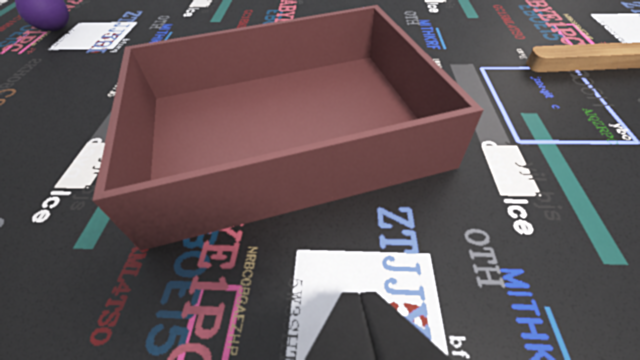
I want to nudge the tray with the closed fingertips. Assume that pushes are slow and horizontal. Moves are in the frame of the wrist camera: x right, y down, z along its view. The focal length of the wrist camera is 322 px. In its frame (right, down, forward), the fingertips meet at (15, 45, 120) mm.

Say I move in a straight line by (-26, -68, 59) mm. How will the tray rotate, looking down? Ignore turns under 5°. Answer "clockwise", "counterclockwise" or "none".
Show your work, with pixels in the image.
The push goes from (359, 301) to (298, 138).
In the image, it goes mostly up.
The center of mass is at (283, 113). Projected to the push's height, it's at (281, 97).
The push's line passes through the center of mass.
Pushing up, through the center of mass, slides it with almost no turn.
Answer: none
